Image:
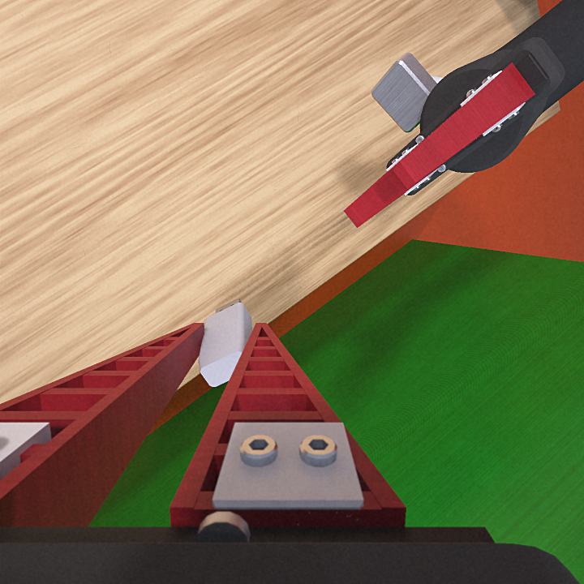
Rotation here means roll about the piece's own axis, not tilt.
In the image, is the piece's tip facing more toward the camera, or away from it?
Away

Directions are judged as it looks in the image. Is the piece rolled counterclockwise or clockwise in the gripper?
Counterclockwise

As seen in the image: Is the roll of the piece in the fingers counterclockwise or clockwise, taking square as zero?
Counterclockwise
